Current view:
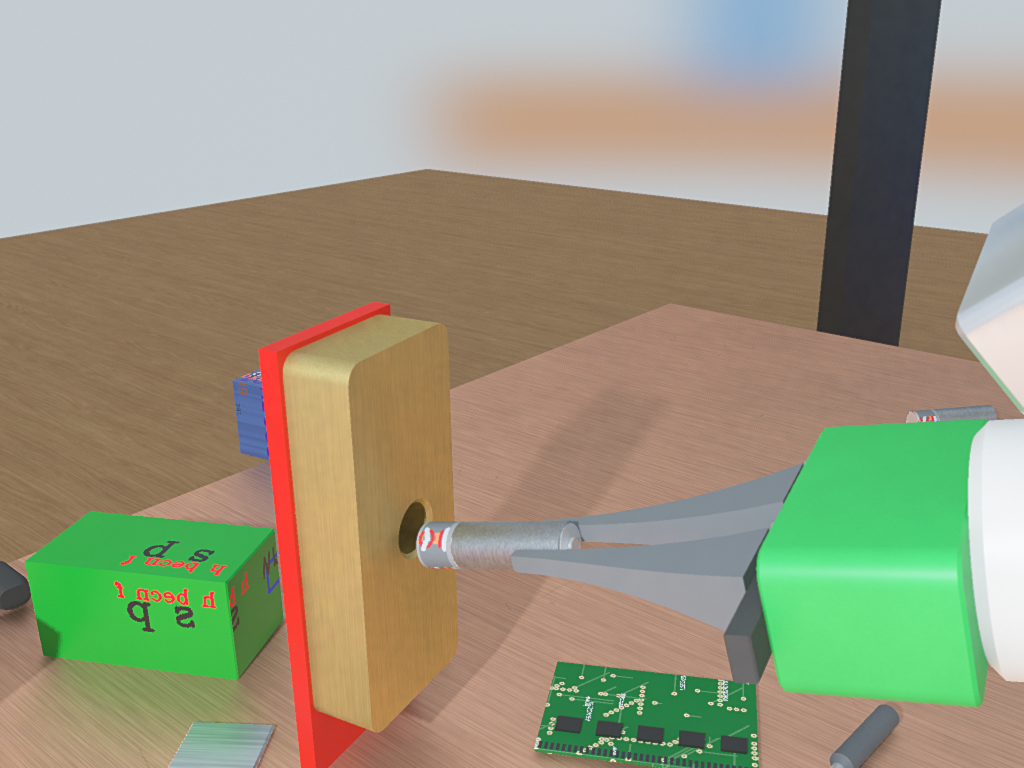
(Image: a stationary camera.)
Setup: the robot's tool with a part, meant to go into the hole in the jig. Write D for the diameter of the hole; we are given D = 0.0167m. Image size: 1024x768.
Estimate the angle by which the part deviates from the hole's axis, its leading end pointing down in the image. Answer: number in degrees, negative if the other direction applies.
11

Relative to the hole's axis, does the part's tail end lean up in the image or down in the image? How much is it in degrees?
Up, 11°
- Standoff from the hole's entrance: 6.3 mm

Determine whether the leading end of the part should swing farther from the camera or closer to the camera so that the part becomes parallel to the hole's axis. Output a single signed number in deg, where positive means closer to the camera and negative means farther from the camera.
8

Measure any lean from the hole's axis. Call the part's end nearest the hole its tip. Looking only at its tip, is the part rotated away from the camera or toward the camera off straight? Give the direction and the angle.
Away from the camera, 8°
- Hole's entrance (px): x=416, y=528
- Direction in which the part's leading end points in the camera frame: [-0.85, 0.08, 0.51]

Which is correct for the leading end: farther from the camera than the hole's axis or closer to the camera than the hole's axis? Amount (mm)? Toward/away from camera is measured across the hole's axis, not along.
Closer, 0.5 mm

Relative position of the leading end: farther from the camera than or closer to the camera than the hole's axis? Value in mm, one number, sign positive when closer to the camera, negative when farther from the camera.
0.5
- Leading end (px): x=429, y=544
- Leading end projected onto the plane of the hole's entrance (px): x=412, y=540
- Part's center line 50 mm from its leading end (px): x=571, y=545
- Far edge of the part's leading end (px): x=442, y=547
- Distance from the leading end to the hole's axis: 3.8 mm
